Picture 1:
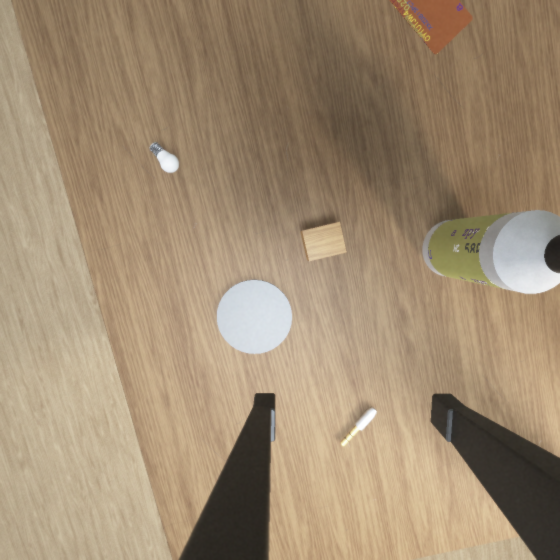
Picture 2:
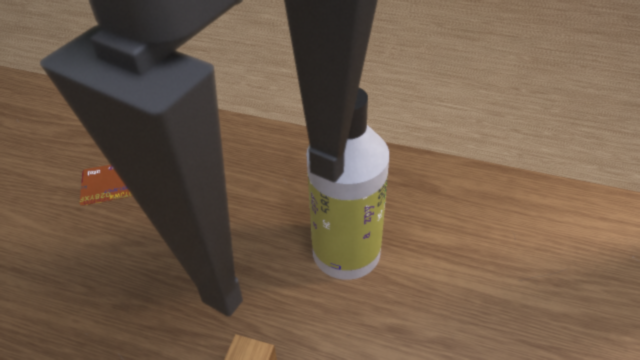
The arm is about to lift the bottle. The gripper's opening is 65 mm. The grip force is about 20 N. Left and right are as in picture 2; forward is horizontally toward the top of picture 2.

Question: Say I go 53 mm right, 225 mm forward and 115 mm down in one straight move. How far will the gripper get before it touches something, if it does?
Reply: About 169 mm
